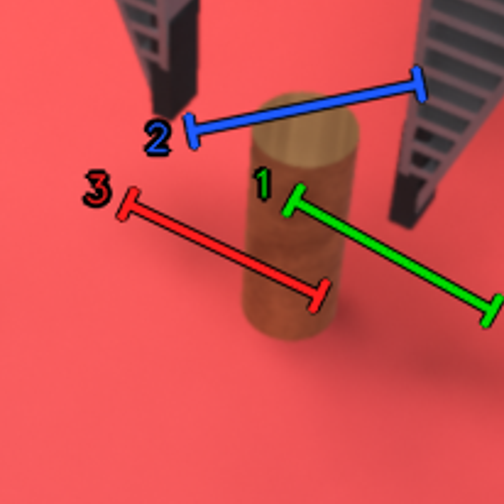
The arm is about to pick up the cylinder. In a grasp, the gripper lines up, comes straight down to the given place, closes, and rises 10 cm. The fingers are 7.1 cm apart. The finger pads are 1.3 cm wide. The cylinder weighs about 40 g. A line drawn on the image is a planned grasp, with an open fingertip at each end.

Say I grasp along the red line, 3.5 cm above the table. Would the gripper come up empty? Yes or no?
Yes
